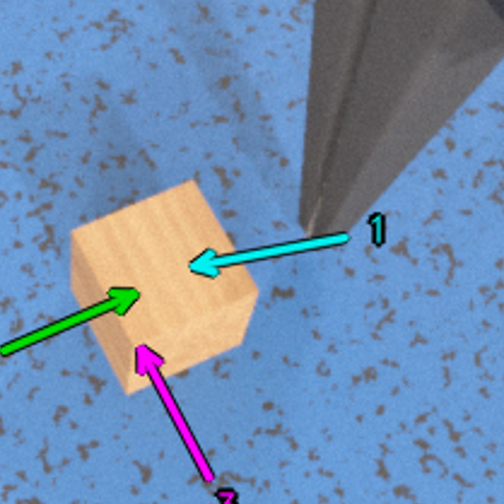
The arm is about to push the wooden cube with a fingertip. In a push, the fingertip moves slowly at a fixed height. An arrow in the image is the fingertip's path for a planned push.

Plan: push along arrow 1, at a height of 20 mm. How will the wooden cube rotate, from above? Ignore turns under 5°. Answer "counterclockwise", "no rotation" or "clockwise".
no rotation
